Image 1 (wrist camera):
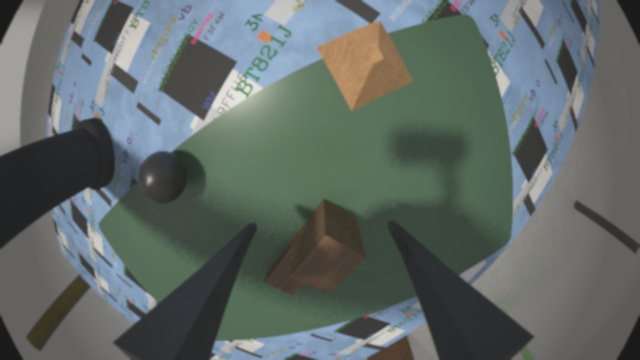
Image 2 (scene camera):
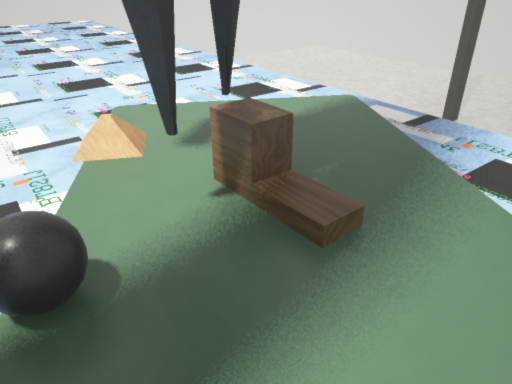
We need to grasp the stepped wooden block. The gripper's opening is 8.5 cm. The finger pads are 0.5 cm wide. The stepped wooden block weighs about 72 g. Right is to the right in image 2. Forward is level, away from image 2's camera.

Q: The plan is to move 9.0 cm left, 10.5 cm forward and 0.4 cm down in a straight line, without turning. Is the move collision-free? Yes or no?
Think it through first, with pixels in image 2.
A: Path of the gripper's tip: (202, 111) to (117, 81)
Height above the table: 5.1 cm to 4.7 cm
Nothing is in the way.
Answer: Yes
